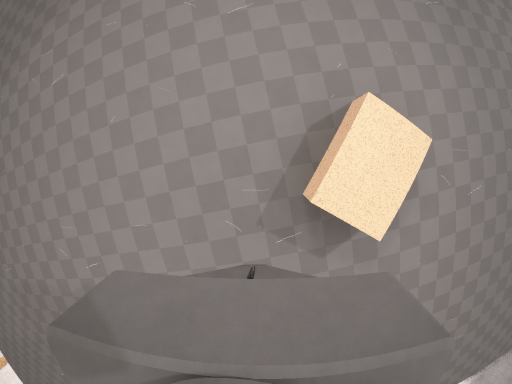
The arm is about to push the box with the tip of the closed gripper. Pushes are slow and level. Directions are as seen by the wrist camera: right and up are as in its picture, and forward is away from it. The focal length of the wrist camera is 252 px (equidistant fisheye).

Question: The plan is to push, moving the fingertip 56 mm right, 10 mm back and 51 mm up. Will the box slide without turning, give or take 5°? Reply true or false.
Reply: true
